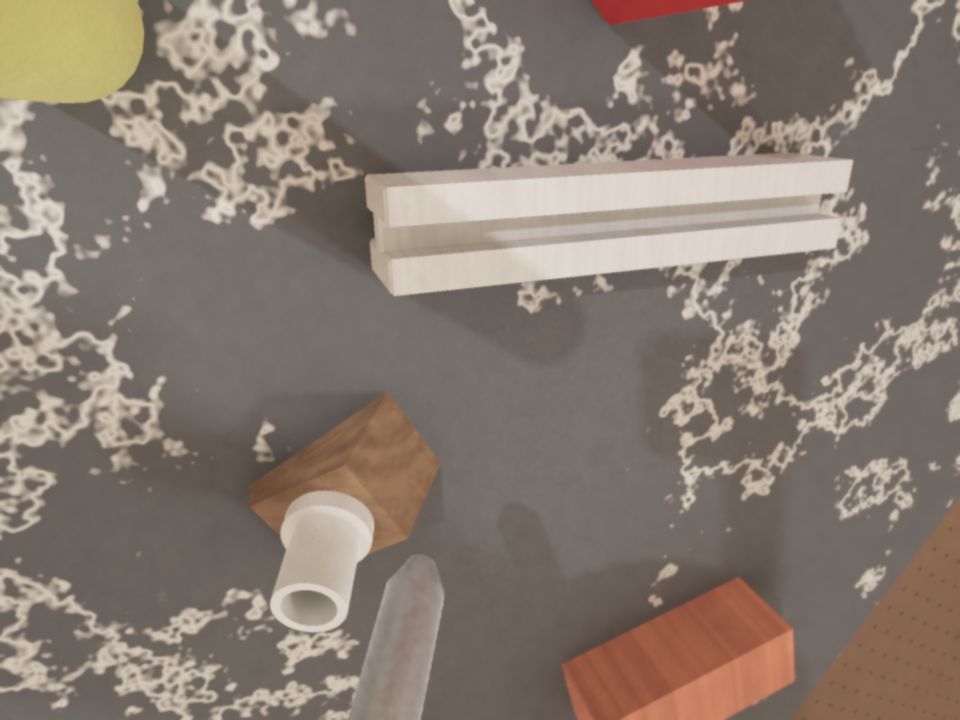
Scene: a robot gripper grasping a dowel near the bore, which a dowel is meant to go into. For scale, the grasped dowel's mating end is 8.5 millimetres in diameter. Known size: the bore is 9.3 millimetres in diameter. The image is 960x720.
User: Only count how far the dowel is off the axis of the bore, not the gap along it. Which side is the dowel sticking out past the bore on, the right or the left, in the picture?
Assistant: right
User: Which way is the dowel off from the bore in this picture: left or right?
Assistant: right
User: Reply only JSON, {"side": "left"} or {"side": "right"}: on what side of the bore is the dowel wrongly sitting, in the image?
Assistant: {"side": "right"}
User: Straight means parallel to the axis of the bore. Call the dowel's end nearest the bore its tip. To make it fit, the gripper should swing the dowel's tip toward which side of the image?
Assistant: Left
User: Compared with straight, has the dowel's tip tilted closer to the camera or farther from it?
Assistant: Closer to the camera.
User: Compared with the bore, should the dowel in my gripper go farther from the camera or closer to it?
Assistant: It should go farther from the camera.
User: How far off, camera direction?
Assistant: 17 mm too close to the camera.
